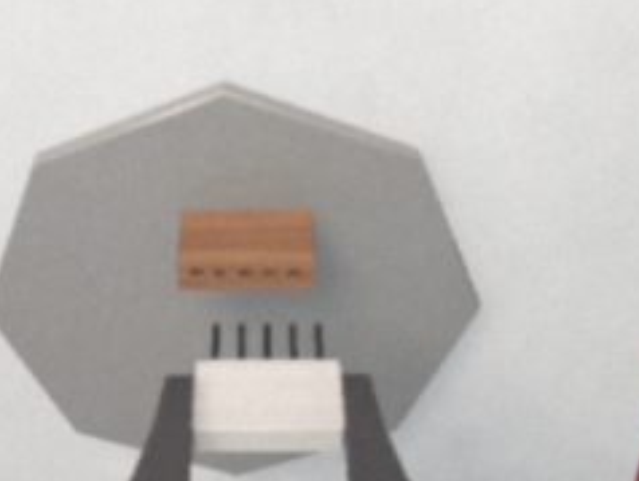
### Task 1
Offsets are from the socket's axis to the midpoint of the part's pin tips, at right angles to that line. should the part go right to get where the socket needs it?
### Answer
no
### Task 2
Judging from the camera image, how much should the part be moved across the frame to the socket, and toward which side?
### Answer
3 mm toward the left
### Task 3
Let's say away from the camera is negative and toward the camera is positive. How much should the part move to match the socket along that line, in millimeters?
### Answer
+1 mm
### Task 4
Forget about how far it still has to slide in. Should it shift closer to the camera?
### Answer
Yes
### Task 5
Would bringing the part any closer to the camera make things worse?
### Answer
No
